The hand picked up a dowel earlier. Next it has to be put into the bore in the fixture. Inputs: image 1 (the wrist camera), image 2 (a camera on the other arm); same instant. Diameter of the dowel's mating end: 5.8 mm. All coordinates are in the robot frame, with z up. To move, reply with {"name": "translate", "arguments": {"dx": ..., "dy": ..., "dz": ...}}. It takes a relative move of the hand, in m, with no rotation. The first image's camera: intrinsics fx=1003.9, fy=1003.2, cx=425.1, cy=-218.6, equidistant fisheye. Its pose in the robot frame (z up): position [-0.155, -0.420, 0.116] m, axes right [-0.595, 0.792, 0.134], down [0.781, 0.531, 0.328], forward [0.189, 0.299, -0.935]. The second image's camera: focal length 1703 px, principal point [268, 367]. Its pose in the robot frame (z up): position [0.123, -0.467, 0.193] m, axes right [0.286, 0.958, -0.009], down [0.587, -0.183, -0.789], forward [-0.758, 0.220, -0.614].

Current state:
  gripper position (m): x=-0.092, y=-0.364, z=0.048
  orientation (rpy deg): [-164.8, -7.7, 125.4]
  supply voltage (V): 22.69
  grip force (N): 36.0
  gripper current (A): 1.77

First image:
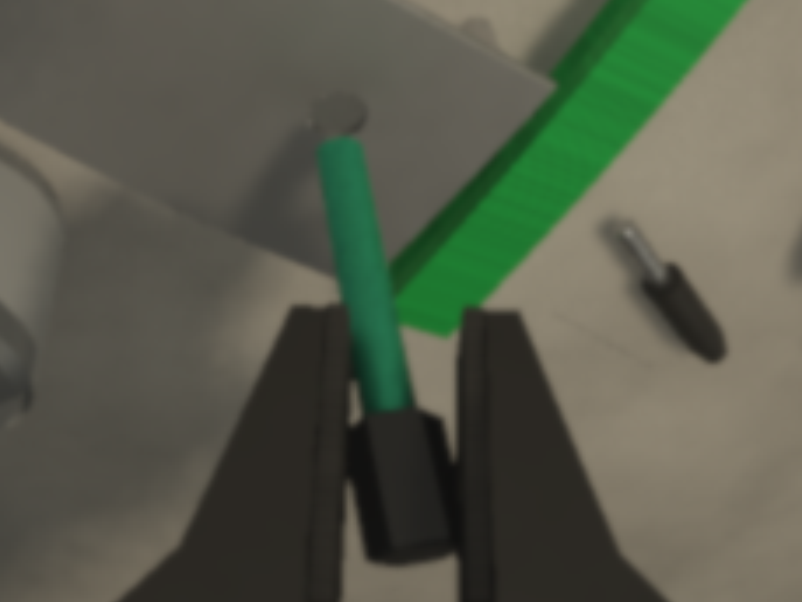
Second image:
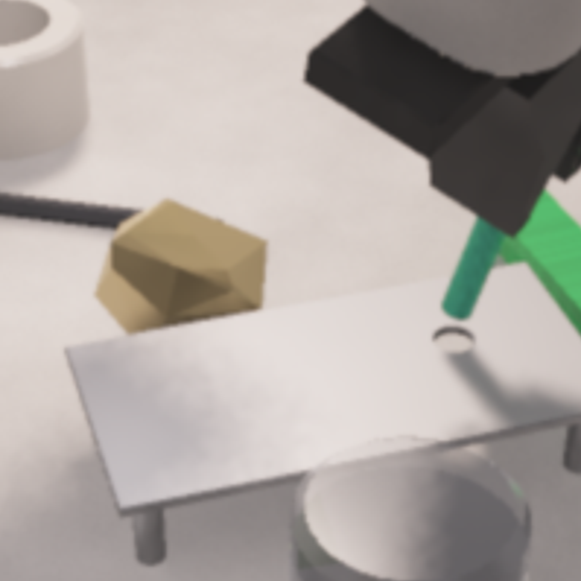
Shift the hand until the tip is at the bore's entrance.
{"name": "translate", "arguments": {"dx": 0.000, "dy": 0.000, "dz": -0.006}}
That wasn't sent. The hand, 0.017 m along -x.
{"name": "translate", "arguments": {"dx": -0.017, "dy": 0.000, "dz": 0.000}}
